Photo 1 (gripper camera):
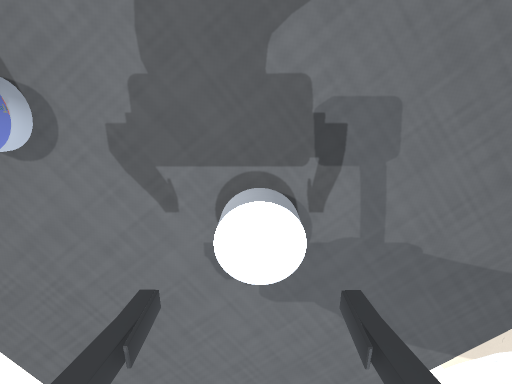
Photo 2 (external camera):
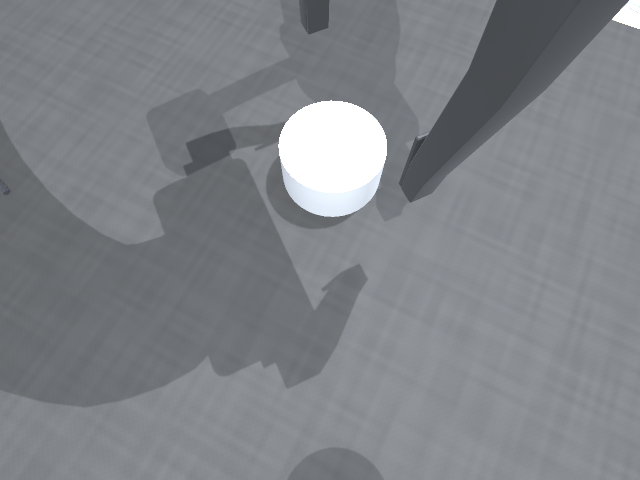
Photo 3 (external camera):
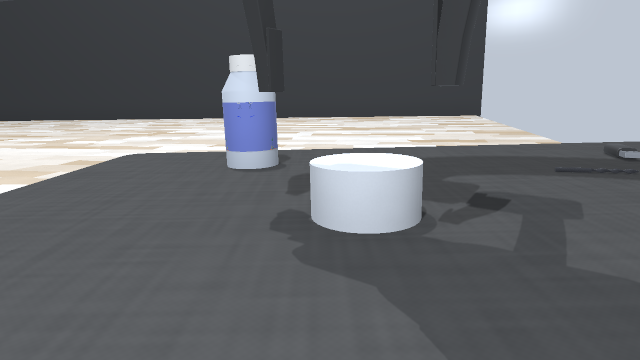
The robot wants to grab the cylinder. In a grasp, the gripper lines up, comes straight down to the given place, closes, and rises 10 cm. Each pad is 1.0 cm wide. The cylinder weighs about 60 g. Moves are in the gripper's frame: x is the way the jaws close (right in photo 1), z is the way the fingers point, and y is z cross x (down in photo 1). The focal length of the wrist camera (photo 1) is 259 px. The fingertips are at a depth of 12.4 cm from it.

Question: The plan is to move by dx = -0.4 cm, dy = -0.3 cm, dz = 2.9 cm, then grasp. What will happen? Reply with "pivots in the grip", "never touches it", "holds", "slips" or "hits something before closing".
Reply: never touches it

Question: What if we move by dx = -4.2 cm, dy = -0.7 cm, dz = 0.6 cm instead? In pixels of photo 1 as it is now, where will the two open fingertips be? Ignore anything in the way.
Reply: (78, 278) and (251, 278)

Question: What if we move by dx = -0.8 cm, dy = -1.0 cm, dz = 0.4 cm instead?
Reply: (144, 275) and (323, 276)
